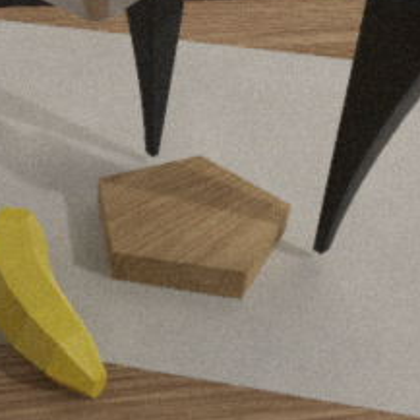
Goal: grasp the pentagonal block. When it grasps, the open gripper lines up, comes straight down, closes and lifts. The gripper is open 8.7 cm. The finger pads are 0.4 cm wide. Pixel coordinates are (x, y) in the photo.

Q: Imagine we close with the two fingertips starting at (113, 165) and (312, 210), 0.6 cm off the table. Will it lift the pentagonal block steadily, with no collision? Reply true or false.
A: false
